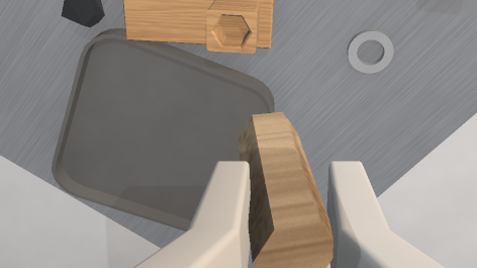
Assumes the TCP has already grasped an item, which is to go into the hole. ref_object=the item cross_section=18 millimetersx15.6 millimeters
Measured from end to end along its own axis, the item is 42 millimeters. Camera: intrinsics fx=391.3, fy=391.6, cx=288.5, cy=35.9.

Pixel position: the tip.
(268, 136)
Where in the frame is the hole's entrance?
(231, 32)
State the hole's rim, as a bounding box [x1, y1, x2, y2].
[214, 16, 249, 47]
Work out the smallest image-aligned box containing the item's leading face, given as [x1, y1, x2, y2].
[239, 112, 295, 159]
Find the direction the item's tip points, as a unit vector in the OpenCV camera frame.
[-0.19, -0.34, 0.92]
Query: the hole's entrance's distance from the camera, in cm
19.9 cm
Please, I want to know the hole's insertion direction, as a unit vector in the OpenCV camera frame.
[0.00, -0.35, 0.94]
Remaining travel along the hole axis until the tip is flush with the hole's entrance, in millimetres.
86.1 mm
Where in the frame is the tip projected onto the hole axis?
(191, 130)
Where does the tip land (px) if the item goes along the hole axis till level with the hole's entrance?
(276, 35)
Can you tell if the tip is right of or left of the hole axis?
right
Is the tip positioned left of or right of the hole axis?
right
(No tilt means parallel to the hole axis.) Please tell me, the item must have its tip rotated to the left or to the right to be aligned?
To the right.
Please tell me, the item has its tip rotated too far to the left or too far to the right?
Too far to the left.
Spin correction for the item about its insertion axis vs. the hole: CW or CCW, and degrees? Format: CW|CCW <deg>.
CW 4
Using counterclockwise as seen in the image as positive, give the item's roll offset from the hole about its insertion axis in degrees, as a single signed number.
4
